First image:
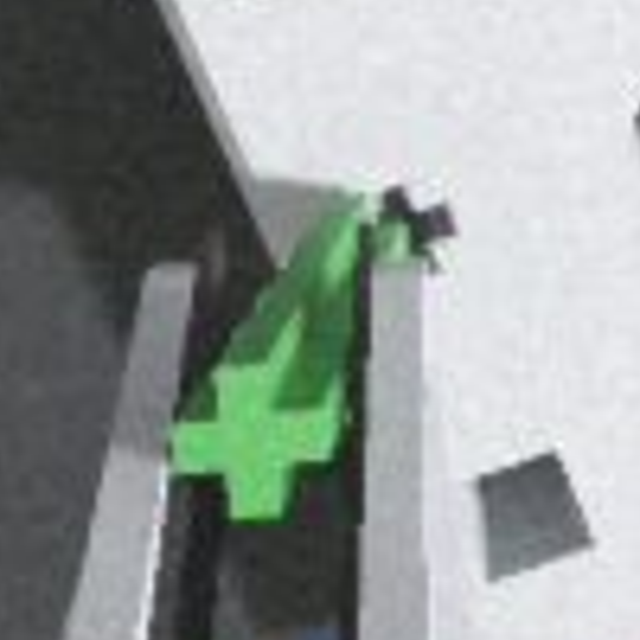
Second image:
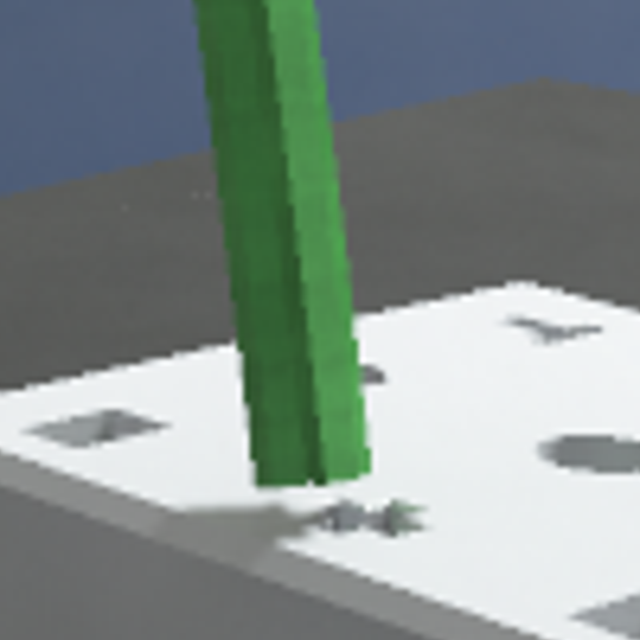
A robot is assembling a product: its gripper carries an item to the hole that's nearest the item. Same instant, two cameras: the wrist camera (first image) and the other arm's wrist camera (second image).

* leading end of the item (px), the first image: [357, 242]
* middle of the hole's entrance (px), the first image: [402, 236]
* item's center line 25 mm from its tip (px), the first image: [325, 300]
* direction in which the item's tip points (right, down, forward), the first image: [0.02, -0.08, 1.00]
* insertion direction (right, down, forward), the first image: [-0.03, -0.33, 0.94]
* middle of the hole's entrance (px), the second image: [364, 516]
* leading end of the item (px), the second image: [313, 481]
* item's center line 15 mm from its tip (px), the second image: [286, 255]
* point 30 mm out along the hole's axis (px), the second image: [377, 67]
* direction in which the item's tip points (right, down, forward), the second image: [0.13, 0.98, 0.13]
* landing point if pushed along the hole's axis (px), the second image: [312, 518]
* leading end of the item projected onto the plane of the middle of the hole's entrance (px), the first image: [358, 229]
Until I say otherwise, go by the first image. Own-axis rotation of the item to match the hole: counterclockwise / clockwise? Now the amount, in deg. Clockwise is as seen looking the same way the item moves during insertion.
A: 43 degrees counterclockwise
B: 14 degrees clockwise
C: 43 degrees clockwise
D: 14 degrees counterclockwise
D
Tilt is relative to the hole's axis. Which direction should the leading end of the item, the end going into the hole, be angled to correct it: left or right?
left
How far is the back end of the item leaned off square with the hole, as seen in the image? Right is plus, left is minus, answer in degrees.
-4°
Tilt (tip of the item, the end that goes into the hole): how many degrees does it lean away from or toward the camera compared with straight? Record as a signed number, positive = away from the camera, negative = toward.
15°
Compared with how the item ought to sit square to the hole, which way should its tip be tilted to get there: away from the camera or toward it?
Toward it
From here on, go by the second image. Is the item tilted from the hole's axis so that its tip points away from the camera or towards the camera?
towards
